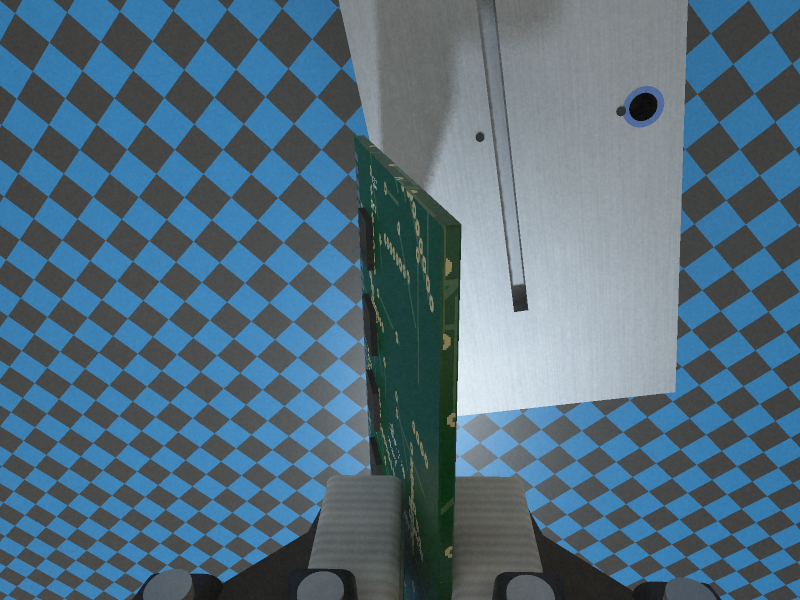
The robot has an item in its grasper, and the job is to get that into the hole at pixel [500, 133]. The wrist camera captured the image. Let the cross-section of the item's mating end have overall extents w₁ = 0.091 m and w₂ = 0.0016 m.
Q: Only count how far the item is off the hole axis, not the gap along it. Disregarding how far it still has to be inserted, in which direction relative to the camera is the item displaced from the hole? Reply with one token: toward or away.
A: away
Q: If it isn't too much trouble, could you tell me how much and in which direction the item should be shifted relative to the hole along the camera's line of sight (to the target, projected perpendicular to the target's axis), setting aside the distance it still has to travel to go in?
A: 37 mm toward the camera
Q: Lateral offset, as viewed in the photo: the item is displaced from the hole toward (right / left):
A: Left
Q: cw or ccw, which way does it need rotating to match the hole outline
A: ccw
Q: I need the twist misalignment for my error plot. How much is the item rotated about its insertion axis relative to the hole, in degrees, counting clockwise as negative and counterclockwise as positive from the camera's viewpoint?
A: -11°
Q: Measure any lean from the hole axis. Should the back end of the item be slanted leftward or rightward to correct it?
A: It should be slanted leftward.
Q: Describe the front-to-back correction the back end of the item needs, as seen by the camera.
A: Leaning away from the camera
